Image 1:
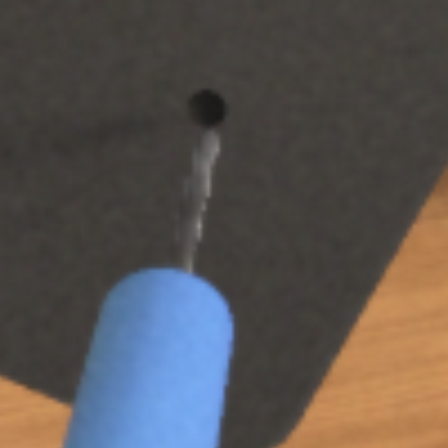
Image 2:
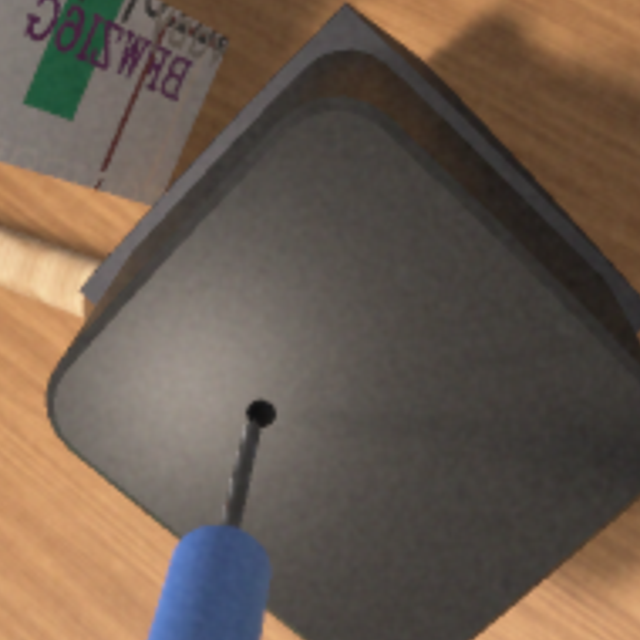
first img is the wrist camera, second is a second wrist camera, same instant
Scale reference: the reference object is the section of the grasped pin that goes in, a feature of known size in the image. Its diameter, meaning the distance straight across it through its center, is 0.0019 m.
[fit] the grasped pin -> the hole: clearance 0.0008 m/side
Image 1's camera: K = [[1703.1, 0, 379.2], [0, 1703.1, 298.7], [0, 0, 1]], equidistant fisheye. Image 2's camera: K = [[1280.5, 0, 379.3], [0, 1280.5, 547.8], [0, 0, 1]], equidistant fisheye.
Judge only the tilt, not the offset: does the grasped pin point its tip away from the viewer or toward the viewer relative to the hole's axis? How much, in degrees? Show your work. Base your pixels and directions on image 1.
If it were straight, the grasped pin would be seen about 23° from end-on
It's seen about 23° from end-on
Its tail end leans 23 - 23 = 0°
=> 0°
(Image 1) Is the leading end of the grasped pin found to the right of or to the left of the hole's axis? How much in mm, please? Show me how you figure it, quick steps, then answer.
Tip at (209, 129), hole at (206, 108)
Gap along the axis ≈ 3.6 mm
Pushed straight in, it lands at (213, 113)
Its miss has a component of 8.0 px to the right
Scale that way ≈ 11.4 px/mm
Offset = 8.0 / 11.4 = 0.7 mm
=> 0.7 mm right
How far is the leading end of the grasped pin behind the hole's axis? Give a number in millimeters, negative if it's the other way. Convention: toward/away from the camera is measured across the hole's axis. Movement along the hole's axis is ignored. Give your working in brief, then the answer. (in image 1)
Image 1: tip at (209, 129), hole at (206, 108)
Image 2: tip at (254, 420), hole at (261, 413)
Let g be the gap along the axis, d the offset away from image 1's camera, and s the offset to the right in image 1
s ≈ 0.7 mm
In image 1 it looks 1.7 mm out along the axis: 0.39 g + 0.92 d - 0.01 s = 1.7
In image 2 it looks 0.9 mm out along the axis: 0.39 g - 0.87 d - 0.29 s = 0.9
Solving: g = 3.6 mm, d = 0.3 mm
=> 0.3
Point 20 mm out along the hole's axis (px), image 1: (182, 206)
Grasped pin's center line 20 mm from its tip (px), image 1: (186, 232)
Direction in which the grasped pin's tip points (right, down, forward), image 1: [0.00, -0.48, 0.88]
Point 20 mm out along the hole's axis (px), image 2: (245, 488)
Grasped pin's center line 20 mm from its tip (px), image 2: (236, 498)
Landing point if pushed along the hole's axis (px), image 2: (257, 408)
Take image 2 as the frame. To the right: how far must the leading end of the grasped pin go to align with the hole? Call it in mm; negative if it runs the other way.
0.6
